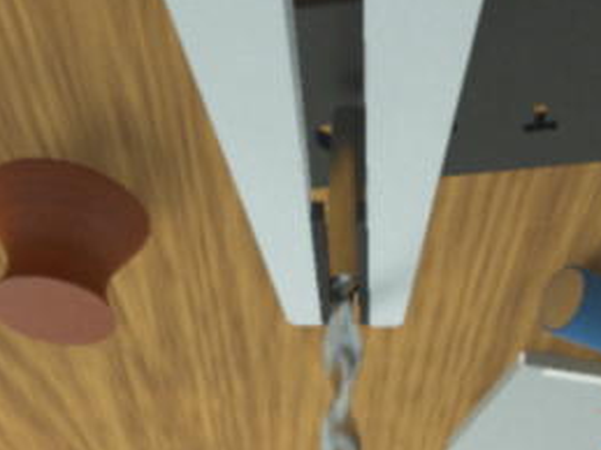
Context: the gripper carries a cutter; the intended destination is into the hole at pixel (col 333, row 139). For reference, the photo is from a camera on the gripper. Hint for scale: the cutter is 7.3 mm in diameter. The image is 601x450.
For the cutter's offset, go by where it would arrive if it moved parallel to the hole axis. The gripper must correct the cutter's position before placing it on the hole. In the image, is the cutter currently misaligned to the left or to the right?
To the right
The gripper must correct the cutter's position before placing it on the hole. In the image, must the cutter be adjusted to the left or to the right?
To the left
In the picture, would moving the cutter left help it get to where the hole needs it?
Yes
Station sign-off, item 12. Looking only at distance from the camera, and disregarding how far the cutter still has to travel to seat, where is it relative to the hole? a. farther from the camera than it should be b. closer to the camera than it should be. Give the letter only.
b
